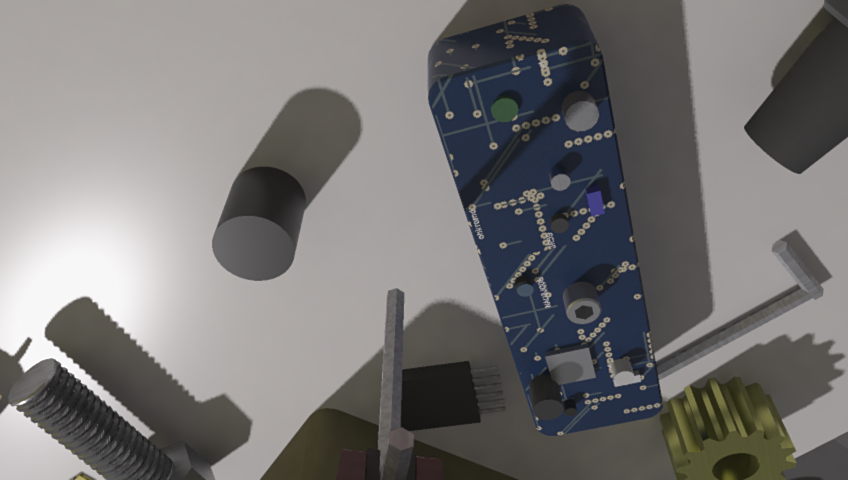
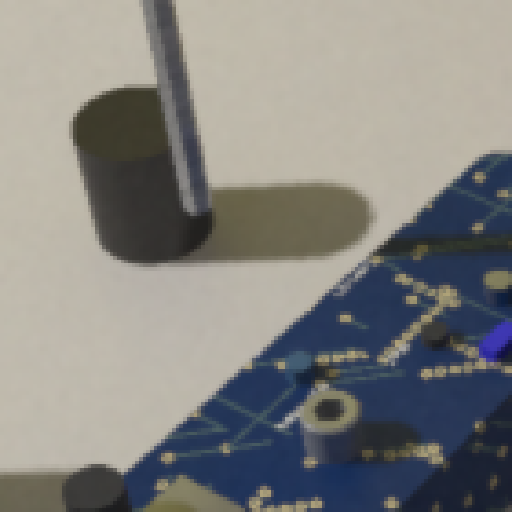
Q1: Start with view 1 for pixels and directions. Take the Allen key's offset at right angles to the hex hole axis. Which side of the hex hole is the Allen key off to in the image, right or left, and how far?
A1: Left, 41.0 mm
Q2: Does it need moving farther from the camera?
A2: Yes.
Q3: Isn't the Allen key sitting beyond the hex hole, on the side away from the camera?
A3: No
